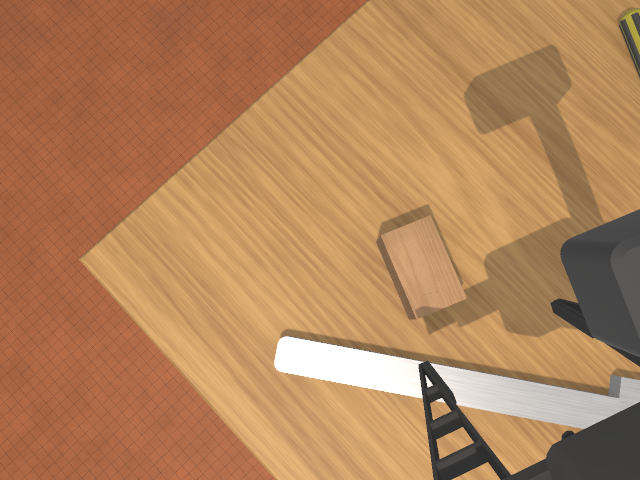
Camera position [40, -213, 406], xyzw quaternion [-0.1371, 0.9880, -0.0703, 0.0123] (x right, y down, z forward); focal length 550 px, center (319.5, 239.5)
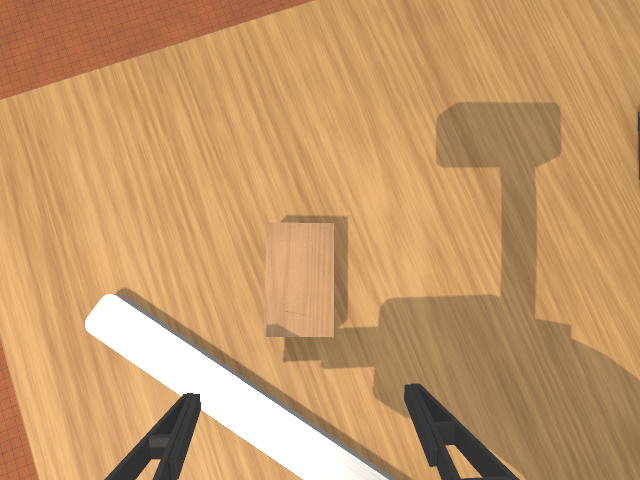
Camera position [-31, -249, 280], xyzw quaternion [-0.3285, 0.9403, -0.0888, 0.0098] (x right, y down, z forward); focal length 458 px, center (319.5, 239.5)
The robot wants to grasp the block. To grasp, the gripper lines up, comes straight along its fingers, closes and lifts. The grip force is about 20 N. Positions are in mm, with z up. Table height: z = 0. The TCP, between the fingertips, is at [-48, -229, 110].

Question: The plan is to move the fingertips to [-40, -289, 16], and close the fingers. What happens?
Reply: A finger hits the block on the way in.

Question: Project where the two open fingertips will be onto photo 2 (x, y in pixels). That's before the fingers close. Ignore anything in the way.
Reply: [293, 278] and [417, 274]

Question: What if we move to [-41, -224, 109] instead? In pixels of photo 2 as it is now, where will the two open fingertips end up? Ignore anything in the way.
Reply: [178, 400] and [380, 391]

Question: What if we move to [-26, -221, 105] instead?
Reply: [145, 377] and [342, 369]
